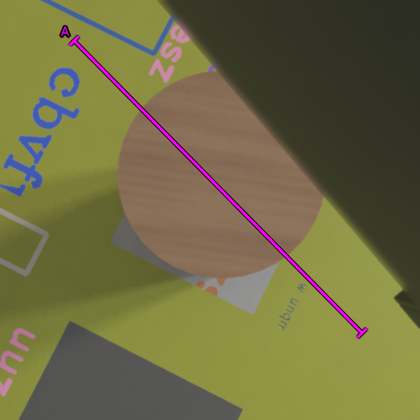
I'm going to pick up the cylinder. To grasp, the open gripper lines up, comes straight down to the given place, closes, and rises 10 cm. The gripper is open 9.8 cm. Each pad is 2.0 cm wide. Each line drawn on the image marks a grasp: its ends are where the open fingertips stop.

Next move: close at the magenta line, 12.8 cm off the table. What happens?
The fingers miss it, and close on air.
